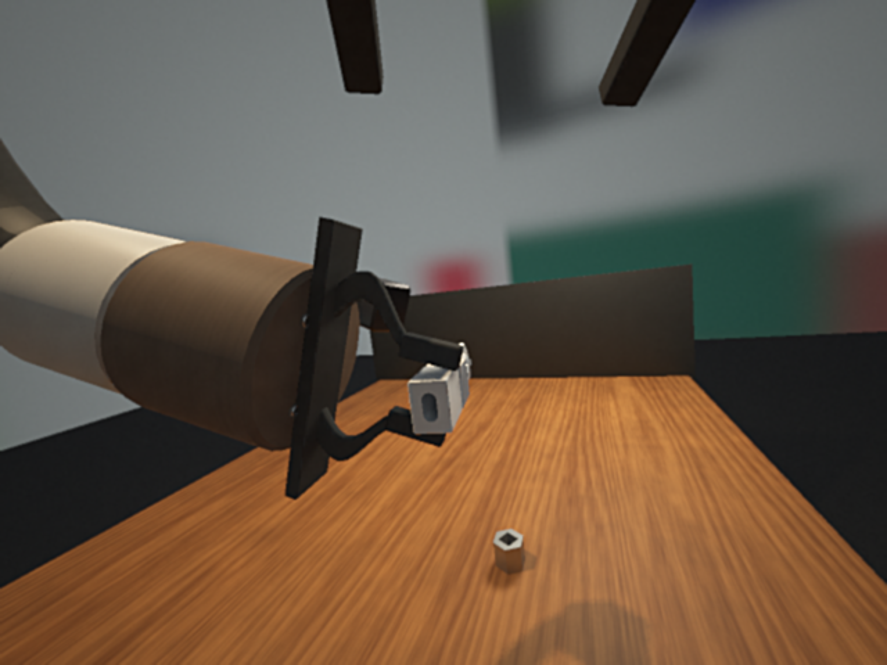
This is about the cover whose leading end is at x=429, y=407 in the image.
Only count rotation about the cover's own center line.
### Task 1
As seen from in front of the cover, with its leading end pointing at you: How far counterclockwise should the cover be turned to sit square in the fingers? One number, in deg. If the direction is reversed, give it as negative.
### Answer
-18
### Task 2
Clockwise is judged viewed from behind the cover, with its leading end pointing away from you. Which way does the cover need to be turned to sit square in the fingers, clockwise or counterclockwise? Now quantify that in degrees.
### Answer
18° counterclockwise
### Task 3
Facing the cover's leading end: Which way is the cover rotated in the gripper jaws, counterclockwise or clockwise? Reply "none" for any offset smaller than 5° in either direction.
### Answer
counterclockwise
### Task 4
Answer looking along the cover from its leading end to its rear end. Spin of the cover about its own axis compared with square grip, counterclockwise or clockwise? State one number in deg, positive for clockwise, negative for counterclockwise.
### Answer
-18
